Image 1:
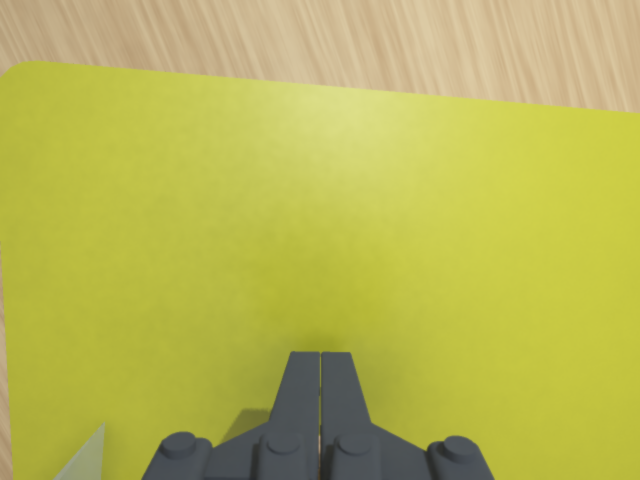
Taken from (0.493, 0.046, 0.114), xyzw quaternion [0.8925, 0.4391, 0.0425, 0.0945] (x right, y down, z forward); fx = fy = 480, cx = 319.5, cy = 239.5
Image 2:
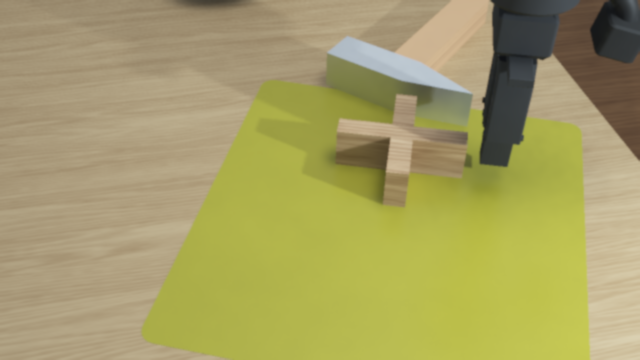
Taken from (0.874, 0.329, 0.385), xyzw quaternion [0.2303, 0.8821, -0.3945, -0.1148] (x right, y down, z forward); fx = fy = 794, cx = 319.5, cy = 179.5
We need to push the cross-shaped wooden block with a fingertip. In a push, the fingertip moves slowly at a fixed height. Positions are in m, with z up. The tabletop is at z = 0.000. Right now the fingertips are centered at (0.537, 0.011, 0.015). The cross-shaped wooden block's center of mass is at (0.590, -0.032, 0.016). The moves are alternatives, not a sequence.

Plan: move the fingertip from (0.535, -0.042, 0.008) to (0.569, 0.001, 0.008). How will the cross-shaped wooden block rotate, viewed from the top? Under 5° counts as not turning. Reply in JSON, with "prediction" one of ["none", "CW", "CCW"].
{"prediction": "CW"}

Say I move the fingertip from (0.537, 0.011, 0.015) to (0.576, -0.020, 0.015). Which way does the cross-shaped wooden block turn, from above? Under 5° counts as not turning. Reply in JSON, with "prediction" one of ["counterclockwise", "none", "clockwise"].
{"prediction": "none"}

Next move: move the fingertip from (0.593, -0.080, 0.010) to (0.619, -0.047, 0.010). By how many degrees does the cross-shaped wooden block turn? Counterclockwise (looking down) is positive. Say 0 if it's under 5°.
27

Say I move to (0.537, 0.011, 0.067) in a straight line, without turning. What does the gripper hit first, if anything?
Nothing

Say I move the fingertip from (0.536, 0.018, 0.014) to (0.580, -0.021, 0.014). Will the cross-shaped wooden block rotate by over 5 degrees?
No.

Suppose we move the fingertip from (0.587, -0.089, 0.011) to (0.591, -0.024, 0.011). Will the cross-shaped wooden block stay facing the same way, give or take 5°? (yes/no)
yes

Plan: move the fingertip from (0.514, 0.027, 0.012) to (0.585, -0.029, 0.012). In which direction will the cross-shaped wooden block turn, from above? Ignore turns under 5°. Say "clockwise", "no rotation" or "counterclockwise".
no rotation

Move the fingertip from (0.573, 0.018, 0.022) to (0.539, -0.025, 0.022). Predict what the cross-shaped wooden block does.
It slides, and turns counterclockwise by about 40° (seen from above).

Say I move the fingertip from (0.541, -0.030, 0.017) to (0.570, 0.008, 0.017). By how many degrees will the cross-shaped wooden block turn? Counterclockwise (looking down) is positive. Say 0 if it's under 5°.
-35

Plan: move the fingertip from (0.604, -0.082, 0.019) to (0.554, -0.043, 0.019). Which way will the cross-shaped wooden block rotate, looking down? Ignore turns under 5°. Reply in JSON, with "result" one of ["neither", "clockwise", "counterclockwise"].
{"result": "clockwise"}

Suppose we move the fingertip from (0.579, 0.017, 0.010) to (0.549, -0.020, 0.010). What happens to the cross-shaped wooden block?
It slides, and turns counterclockwise by about 35° (seen from above).

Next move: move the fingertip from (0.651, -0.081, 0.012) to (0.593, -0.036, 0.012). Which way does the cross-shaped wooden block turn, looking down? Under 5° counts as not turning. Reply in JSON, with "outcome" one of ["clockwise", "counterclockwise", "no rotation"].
{"outcome": "no rotation"}
